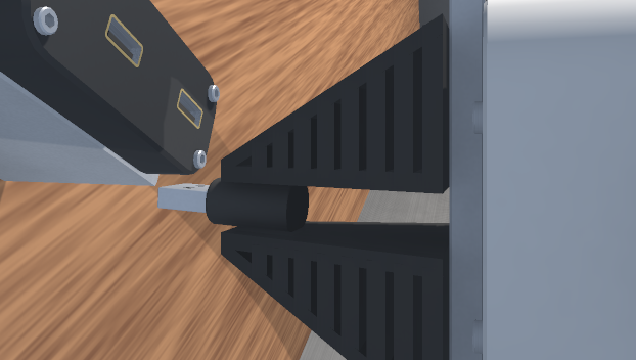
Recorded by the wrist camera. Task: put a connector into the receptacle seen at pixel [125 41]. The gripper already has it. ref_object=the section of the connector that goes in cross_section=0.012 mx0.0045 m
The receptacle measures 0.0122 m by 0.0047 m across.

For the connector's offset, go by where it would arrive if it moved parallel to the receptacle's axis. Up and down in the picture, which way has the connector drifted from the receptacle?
Down
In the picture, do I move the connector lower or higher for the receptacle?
Move it higher in the picture.
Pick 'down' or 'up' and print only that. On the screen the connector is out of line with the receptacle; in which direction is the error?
down
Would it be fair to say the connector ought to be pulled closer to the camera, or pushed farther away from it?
pulled
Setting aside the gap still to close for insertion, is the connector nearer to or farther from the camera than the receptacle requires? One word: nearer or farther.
farther
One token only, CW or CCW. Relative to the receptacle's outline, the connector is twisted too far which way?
CCW
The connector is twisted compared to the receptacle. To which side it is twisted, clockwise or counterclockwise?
Counterclockwise
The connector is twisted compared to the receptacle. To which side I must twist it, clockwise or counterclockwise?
Clockwise
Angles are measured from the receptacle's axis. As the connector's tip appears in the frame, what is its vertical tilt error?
Tip tilted up
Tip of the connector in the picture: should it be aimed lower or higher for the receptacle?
lower
